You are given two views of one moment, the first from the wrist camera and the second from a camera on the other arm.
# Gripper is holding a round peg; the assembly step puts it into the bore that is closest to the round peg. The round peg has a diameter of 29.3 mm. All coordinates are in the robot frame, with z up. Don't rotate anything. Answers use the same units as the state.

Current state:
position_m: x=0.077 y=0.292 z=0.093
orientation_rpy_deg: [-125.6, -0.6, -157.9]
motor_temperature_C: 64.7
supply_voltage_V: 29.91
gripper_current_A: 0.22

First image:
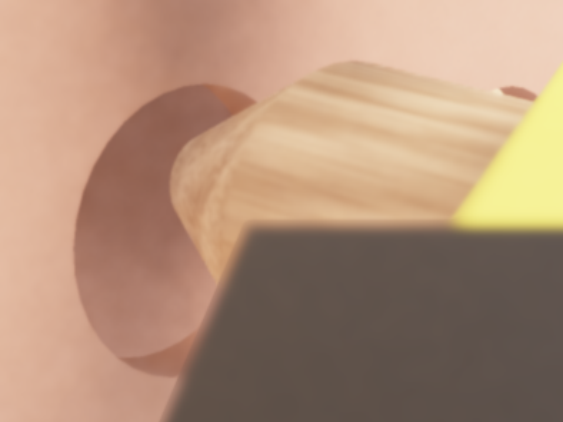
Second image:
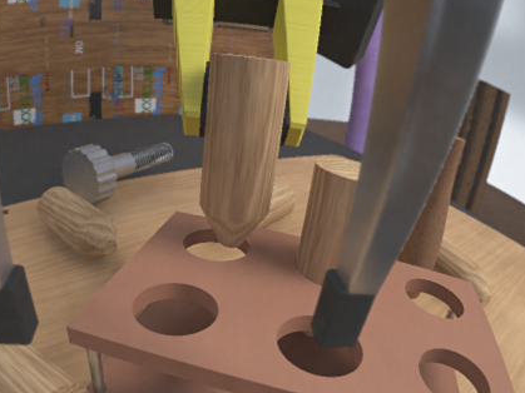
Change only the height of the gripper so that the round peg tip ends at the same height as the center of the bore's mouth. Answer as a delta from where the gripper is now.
x=0.000 y=0.000 z=-0.002
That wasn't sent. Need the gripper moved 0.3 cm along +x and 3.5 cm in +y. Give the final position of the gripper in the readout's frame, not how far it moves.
x=0.080 y=0.327 z=0.093
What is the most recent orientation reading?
[-125.6, -0.6, -157.9]
